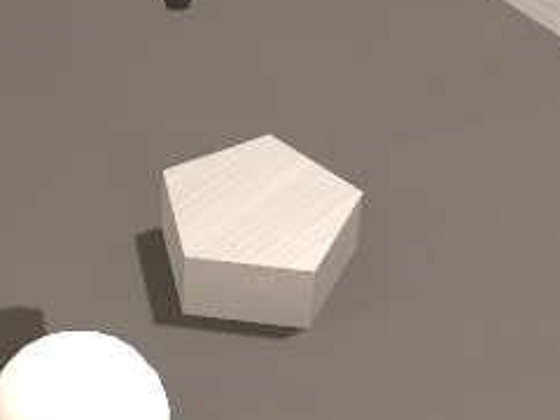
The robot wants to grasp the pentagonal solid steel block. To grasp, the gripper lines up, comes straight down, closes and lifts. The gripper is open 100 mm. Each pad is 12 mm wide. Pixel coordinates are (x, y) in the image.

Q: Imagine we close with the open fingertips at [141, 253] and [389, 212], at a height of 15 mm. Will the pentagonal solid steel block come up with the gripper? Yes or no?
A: Yes
